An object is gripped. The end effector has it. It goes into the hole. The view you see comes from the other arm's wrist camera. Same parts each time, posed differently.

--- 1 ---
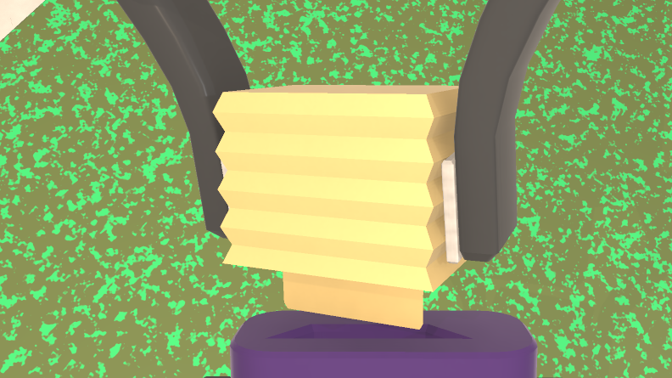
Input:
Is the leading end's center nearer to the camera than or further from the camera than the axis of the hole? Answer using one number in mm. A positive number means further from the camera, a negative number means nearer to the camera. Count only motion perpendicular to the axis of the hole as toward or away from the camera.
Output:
1.5

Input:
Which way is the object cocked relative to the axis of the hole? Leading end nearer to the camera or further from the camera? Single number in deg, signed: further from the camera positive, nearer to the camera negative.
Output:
4.4
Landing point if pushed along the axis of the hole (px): x=355, y=328
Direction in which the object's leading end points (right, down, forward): [0.02, 0.97, 0.22]

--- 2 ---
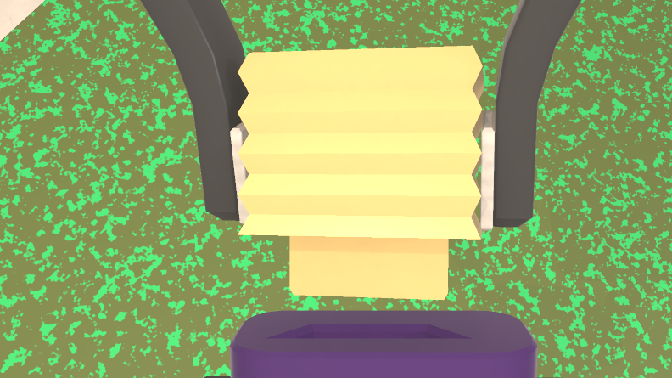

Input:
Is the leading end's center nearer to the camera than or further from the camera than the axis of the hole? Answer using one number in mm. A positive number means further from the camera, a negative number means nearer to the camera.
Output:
-2.3

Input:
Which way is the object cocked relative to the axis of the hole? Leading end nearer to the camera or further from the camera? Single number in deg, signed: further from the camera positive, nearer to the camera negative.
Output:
-6.5
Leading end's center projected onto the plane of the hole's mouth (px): x=369, y=335
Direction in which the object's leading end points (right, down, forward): [0.00, 1.00, 0.03]

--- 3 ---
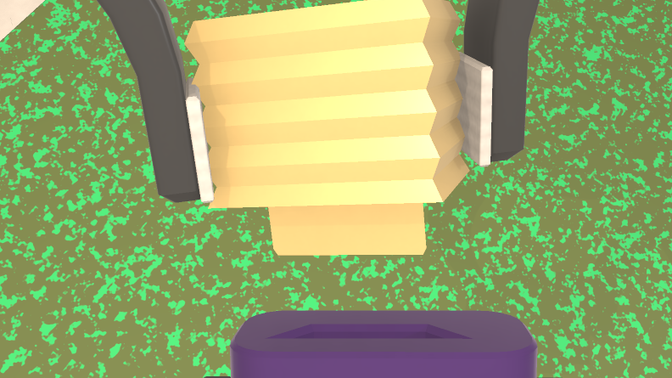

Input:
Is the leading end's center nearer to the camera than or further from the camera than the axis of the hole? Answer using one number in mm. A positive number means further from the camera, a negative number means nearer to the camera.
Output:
-1.7

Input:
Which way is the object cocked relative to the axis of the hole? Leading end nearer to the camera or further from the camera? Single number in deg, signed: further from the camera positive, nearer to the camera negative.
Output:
3.9
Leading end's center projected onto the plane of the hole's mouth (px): x=352, y=334
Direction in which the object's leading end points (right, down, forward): [0.09, 0.97, 0.21]

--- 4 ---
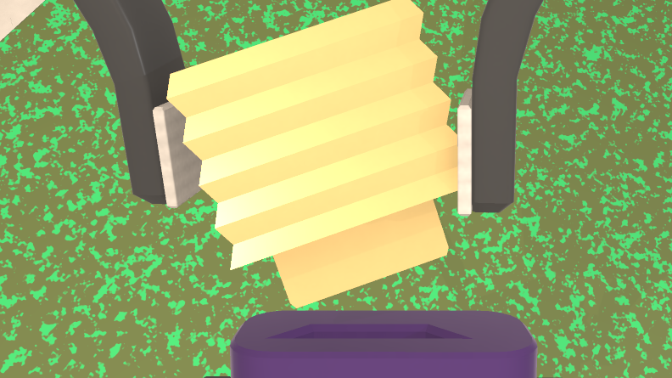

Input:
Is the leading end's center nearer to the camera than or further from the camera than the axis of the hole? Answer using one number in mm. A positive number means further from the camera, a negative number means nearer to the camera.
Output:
-6.2

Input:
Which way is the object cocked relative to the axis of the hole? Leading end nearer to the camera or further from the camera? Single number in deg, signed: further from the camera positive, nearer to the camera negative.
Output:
-0.4
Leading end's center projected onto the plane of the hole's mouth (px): x=371, y=344
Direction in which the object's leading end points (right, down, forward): [0.32, 0.94, 0.13]
